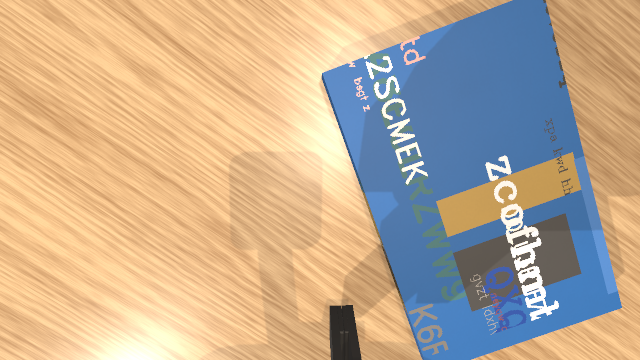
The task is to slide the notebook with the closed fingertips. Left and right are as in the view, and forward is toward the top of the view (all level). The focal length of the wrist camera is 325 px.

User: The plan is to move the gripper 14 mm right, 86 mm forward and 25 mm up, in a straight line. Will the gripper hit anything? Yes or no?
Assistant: No

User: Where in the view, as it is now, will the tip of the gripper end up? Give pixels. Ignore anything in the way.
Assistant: [395, 111]
